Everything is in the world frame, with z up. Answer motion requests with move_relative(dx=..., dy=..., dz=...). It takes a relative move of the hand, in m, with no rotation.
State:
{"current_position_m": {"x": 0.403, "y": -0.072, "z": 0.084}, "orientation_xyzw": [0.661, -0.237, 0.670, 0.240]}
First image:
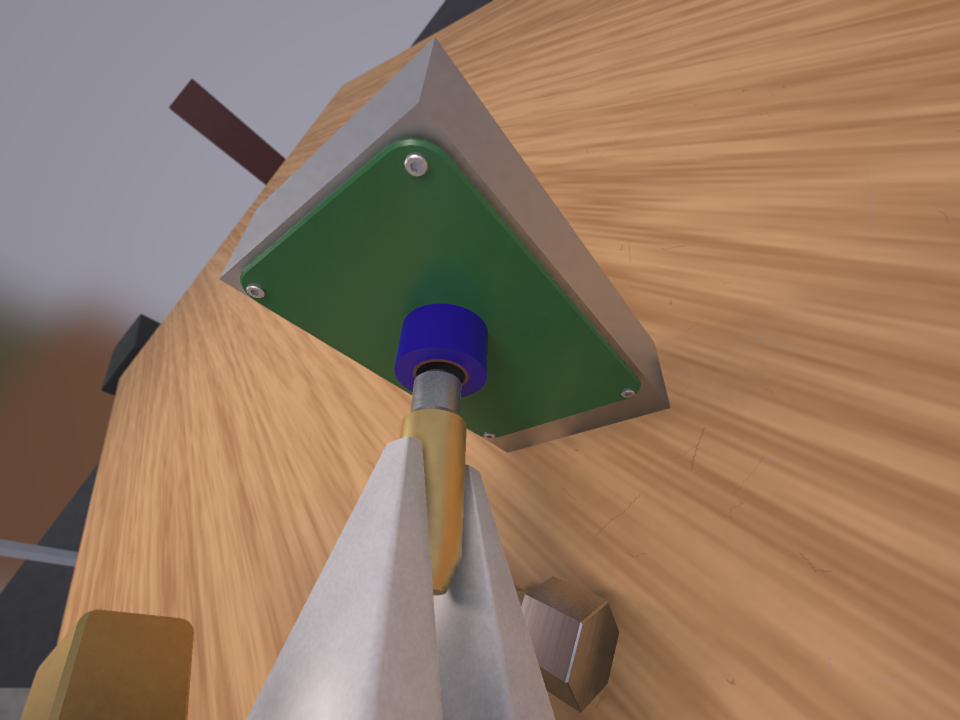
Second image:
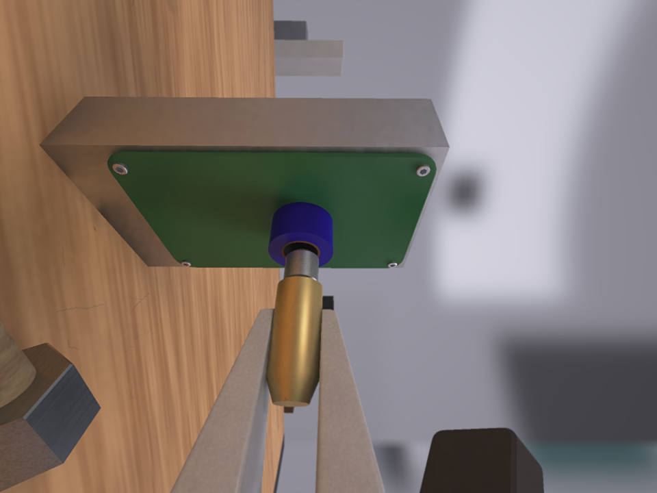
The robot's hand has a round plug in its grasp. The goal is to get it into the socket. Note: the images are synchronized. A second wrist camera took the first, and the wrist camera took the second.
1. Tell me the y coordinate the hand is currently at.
-0.072 m
